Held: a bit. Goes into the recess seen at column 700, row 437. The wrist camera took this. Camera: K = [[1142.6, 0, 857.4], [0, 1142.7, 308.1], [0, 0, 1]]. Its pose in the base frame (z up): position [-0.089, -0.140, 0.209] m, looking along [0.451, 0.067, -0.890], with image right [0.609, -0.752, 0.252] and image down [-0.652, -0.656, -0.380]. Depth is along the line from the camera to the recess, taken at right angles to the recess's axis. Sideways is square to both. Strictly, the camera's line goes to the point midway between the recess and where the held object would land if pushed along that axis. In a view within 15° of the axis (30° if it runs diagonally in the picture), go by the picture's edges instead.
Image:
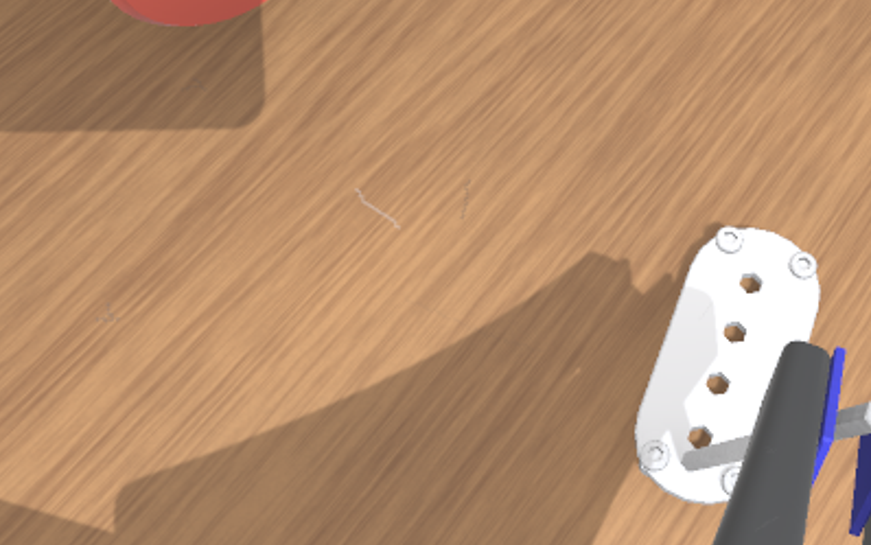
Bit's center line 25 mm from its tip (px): x=734, y=450
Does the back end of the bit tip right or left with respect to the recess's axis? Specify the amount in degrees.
13.0° right
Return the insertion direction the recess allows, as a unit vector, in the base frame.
[0.00, 0.00, -1.00]
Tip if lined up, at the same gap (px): x=700, y=436
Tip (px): x=691, y=461
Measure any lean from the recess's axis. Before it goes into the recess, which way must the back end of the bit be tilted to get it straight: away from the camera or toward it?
The back end must be tilted 6.1° away from the camera.
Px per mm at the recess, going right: 5.4
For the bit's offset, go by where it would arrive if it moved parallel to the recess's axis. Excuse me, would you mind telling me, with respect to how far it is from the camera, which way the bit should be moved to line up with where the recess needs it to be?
Farther from the camera
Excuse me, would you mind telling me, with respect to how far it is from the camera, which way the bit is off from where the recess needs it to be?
Too near the camera
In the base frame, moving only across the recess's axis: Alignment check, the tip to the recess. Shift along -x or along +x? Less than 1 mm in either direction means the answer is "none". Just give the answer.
+x
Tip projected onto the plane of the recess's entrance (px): x=691, y=462
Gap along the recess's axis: 0.6 mm
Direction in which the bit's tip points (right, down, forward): [-0.41, 0.19, 0.89]
